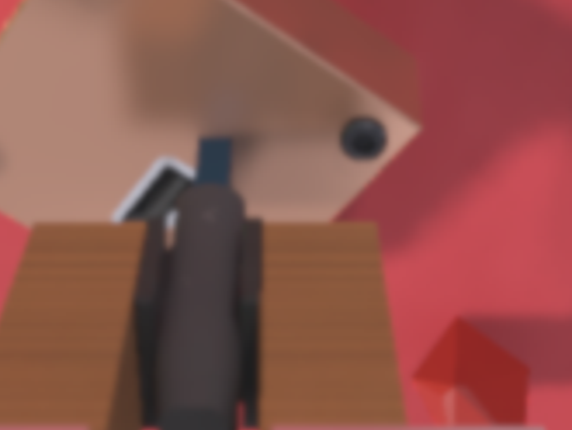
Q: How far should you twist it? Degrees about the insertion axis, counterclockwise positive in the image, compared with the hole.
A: -35.8

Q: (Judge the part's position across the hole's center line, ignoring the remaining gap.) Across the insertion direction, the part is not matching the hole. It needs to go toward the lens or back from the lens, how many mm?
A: Back from the lens, 7.3 mm.

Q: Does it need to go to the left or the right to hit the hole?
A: left

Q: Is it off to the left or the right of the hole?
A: right

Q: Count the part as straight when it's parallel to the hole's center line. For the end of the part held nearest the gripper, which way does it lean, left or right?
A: right
